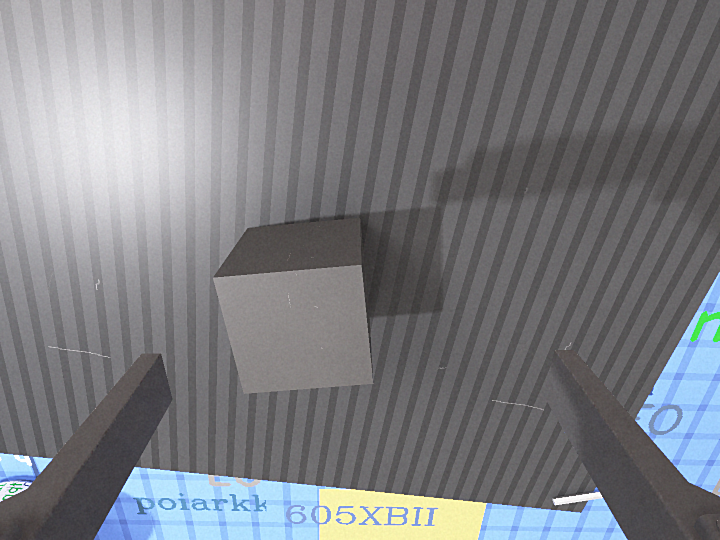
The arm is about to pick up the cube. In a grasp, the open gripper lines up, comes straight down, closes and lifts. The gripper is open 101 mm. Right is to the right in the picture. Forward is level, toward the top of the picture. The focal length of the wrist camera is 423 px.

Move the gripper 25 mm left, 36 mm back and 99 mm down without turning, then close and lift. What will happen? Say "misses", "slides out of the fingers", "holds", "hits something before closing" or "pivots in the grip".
holds

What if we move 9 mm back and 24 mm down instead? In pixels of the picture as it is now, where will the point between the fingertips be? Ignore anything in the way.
(358, 350)

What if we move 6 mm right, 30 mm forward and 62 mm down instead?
(372, 200)
